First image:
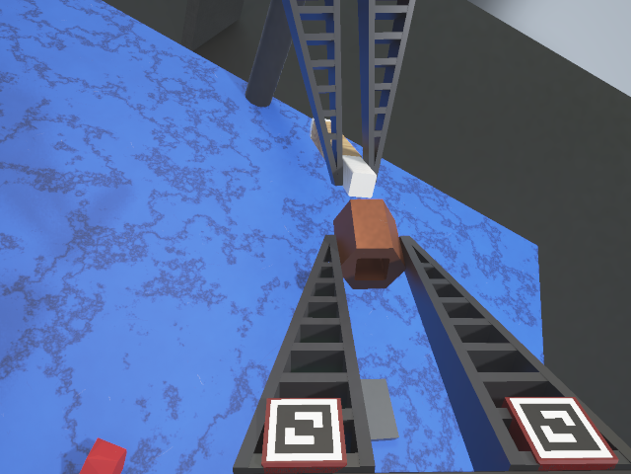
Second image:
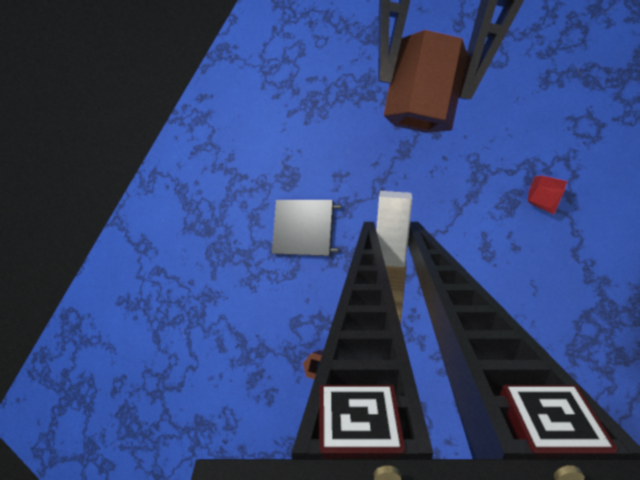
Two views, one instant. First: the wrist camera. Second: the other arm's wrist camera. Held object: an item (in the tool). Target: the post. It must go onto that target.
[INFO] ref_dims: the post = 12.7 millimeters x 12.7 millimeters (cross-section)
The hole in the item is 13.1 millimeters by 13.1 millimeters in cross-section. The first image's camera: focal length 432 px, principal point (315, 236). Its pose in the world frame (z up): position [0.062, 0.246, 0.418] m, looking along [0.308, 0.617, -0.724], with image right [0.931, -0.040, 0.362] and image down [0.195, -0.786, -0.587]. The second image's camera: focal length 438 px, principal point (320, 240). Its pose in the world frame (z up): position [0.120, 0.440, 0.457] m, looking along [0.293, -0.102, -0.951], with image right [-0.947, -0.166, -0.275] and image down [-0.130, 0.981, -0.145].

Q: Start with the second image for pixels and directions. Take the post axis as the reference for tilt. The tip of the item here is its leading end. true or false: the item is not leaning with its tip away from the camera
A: true

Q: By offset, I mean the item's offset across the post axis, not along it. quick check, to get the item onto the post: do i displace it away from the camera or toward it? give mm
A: toward the camera, 6.3 mm

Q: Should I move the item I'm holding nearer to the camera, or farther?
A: I should move it nearer.

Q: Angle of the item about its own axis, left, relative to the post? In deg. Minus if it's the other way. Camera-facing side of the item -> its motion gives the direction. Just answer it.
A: -11

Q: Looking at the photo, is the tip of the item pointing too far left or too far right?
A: It's pointing too far left.

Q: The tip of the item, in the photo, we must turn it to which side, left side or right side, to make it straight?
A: right

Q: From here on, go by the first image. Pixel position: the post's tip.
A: (362, 185)

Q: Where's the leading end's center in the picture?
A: (364, 219)

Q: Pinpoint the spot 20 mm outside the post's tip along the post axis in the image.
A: (374, 201)

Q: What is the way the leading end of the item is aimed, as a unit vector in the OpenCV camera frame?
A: [-0.02, -0.69, 0.72]

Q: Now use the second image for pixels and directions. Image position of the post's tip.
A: (395, 194)

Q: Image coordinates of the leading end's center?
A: (417, 123)

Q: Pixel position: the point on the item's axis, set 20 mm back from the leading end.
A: (428, 72)

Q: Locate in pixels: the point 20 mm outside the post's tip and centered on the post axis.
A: (400, 143)

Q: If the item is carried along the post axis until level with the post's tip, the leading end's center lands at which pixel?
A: (410, 193)

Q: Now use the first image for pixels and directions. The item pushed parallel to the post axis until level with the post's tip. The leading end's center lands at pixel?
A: (348, 195)
